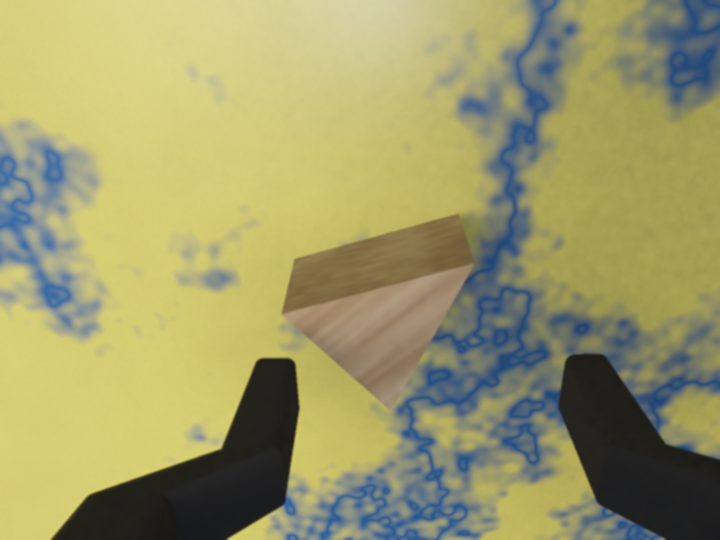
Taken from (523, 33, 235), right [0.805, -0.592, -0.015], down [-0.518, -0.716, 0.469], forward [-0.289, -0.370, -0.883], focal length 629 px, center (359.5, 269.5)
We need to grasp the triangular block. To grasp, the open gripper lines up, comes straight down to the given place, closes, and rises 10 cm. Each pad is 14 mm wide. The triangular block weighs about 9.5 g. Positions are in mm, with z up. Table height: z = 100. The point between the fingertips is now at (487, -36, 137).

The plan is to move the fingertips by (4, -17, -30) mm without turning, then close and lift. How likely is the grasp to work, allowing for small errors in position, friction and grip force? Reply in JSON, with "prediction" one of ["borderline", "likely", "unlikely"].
{"prediction": "unlikely"}

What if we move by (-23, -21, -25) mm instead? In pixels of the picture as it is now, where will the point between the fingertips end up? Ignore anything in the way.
(391, 420)

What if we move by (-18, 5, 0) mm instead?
(340, 410)
